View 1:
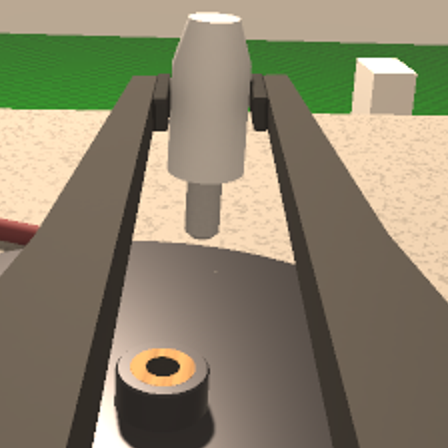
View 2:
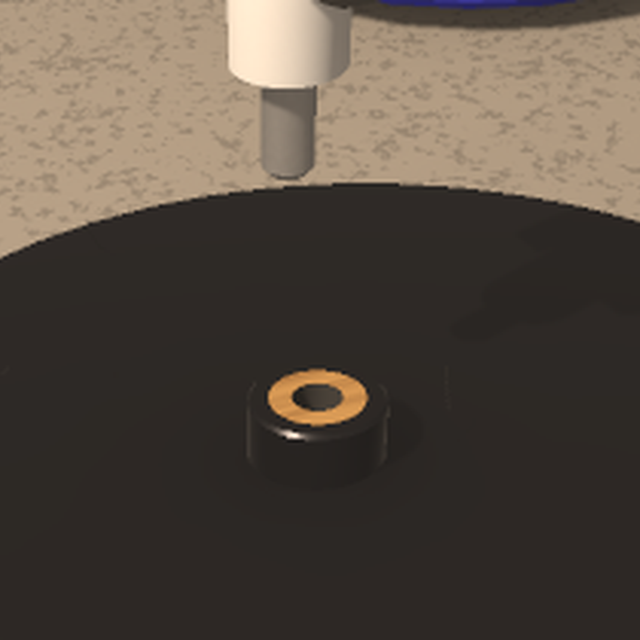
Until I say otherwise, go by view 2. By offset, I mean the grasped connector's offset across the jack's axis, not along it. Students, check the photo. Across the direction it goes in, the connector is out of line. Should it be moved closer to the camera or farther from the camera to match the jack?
Closer
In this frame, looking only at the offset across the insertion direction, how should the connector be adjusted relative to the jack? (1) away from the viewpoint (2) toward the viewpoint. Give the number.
2
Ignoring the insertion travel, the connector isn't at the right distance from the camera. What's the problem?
It's too far from the camera.
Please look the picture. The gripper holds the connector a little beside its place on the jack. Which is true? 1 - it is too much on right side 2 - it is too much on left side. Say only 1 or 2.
2
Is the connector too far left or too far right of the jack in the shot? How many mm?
Left, 4 mm
